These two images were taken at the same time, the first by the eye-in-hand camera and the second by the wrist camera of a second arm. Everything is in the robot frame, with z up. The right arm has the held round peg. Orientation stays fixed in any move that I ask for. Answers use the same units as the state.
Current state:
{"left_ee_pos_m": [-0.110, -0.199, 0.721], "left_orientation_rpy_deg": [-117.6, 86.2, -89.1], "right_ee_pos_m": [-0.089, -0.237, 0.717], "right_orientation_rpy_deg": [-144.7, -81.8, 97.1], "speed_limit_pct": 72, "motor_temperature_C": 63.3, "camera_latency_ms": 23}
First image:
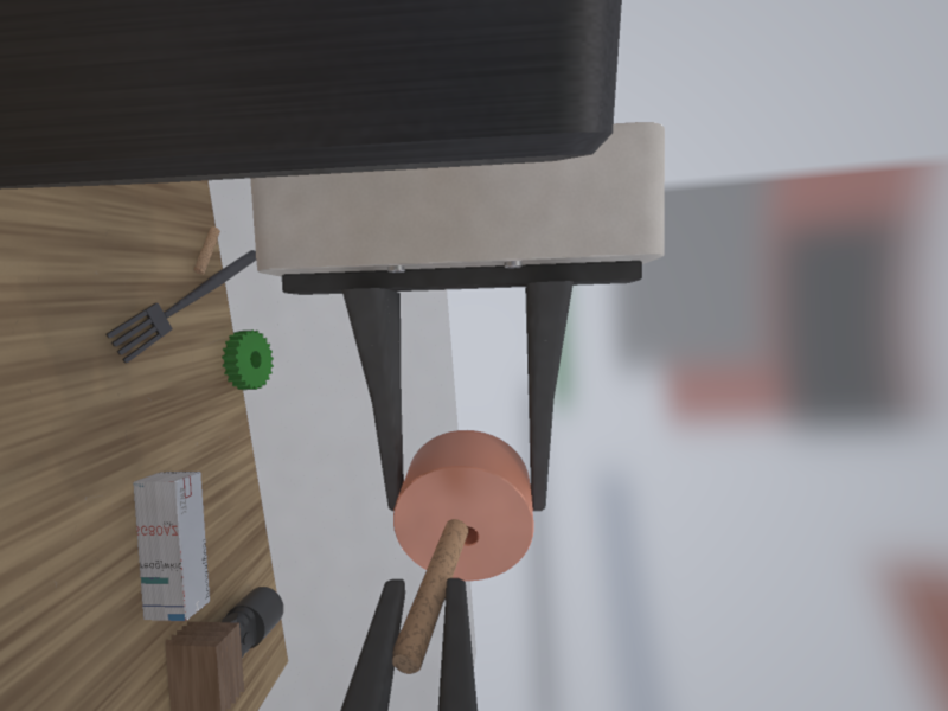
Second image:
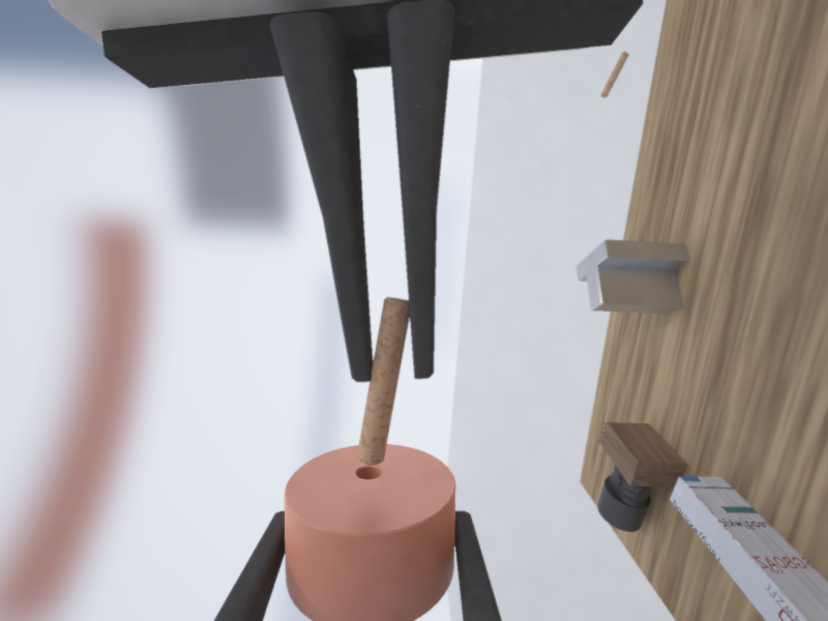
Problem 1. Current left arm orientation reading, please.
[-117.6, 86.2, -89.1]
